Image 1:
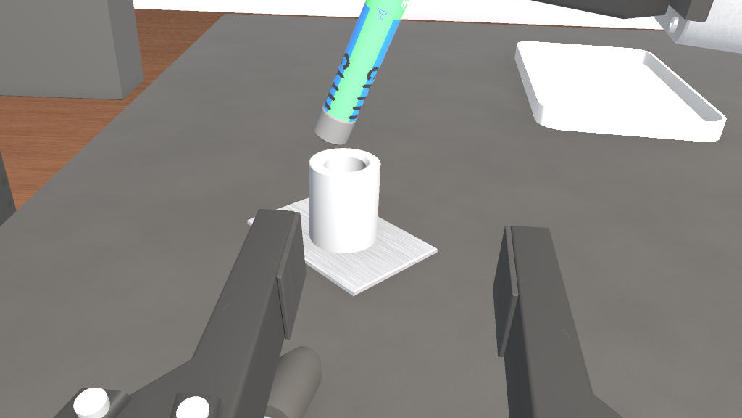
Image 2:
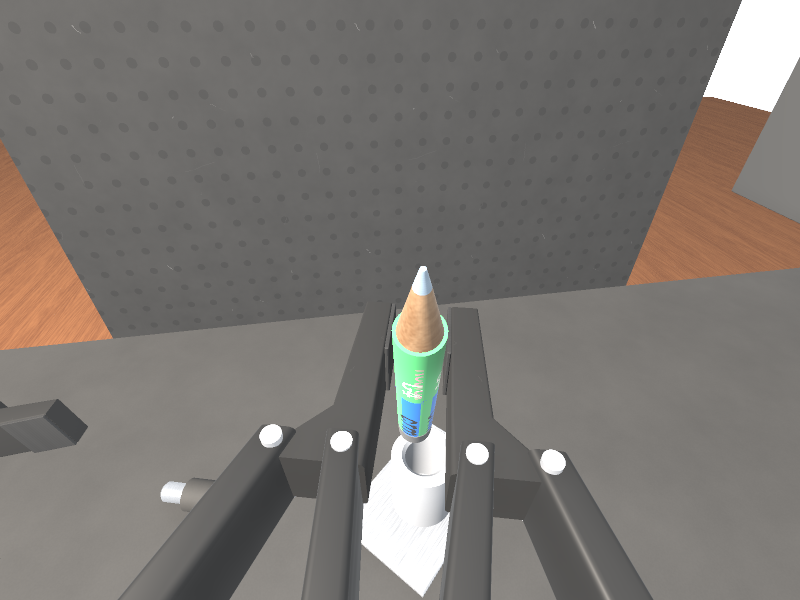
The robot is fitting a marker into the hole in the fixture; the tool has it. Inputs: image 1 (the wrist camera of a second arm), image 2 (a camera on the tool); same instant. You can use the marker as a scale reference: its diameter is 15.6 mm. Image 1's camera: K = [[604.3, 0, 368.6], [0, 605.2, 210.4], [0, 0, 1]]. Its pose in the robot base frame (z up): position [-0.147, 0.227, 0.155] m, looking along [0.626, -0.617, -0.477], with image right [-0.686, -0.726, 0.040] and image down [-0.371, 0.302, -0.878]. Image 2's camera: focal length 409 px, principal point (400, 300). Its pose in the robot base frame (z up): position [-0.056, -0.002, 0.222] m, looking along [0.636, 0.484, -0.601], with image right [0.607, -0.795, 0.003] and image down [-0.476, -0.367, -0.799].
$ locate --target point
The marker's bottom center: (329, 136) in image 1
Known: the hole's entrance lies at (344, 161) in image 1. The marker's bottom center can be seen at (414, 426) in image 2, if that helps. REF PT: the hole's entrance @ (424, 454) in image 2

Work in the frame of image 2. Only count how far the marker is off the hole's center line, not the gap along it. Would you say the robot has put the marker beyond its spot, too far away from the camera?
Yes
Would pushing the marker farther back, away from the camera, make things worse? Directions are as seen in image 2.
Yes
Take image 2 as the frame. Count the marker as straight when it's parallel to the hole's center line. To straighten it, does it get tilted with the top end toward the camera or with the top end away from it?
Top away
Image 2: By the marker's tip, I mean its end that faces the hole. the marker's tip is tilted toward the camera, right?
no
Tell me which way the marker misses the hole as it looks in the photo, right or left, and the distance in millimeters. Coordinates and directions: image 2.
Left, 5.5 millimeters
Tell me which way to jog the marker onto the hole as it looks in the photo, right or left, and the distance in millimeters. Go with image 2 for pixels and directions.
Right, 5.5 millimeters
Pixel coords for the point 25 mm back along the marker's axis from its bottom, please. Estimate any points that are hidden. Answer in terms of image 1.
(350, 86)
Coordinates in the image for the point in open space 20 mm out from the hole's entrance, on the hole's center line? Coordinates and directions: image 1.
(345, 120)
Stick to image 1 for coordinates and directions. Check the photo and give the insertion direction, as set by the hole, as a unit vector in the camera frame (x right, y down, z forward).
[-0.04, 0.88, 0.48]
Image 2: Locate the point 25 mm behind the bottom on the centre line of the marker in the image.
(415, 411)
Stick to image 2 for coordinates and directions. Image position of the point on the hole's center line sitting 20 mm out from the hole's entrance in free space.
(426, 429)
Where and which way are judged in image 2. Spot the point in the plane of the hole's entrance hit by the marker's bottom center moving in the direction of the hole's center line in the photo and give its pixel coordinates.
(414, 443)
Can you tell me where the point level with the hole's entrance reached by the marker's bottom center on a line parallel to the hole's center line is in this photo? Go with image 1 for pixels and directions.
(329, 164)
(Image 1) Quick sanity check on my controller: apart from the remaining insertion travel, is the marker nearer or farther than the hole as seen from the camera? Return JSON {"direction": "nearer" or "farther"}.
{"direction": "nearer"}
